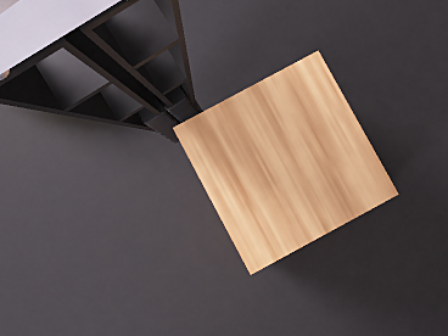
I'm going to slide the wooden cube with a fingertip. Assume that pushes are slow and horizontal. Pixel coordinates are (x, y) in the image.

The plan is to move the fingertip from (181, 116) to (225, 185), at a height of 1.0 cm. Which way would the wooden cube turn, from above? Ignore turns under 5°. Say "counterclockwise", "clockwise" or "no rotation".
counterclockwise
